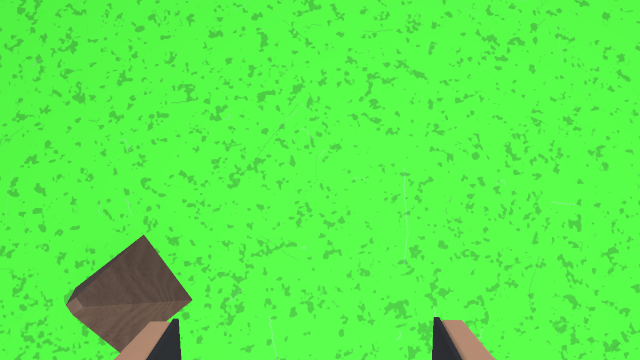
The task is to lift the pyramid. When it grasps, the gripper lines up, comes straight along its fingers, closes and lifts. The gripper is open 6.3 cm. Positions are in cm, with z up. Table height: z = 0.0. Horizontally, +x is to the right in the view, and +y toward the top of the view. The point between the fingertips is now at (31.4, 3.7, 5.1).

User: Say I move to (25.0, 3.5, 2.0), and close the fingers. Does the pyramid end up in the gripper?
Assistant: No
